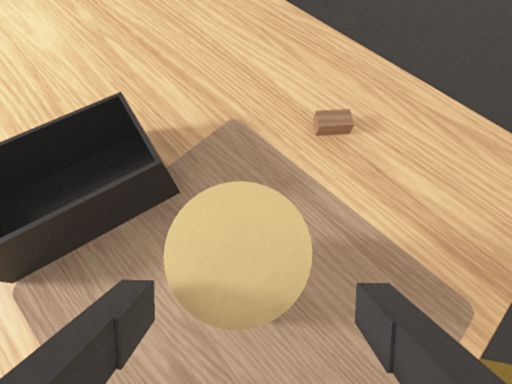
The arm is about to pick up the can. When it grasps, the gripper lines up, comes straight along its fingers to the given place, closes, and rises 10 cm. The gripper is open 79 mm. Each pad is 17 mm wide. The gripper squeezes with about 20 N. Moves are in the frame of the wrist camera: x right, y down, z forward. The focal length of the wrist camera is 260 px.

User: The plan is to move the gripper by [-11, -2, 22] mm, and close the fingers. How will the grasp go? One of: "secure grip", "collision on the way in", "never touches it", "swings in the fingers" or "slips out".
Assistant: secure grip
